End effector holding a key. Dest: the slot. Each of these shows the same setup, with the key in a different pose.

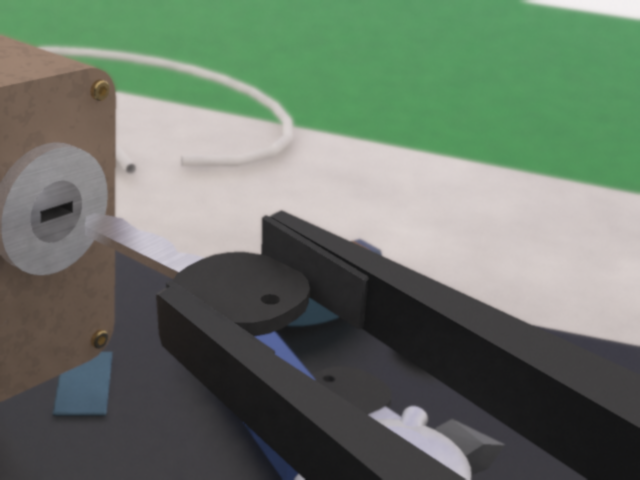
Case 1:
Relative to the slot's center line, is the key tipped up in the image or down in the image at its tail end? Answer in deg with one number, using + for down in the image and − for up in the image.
1
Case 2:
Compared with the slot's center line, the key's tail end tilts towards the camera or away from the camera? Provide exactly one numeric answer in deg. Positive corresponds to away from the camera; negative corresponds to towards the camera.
1
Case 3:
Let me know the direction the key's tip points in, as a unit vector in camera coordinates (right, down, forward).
[-0.78, -0.34, 0.52]
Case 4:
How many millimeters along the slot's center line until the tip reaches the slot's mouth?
6.0 mm

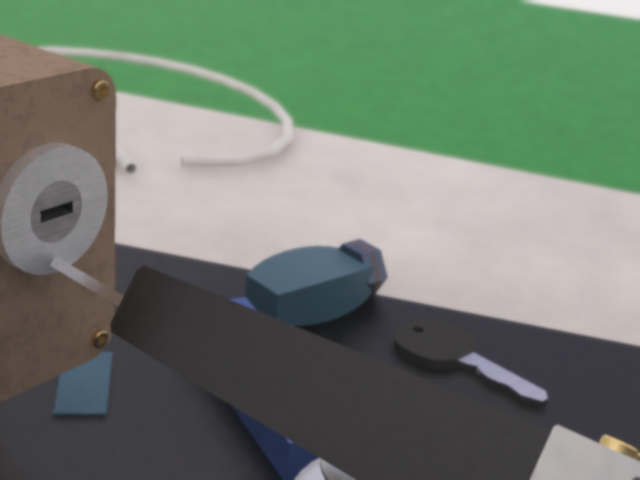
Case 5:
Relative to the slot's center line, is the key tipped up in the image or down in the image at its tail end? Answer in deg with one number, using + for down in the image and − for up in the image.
3
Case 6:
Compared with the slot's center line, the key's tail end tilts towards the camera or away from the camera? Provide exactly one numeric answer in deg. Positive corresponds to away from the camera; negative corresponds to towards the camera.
-3
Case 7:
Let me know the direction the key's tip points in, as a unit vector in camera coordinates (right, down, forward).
[-0.73, -0.34, 0.59]
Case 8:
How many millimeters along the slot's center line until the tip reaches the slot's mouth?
0.3 mm
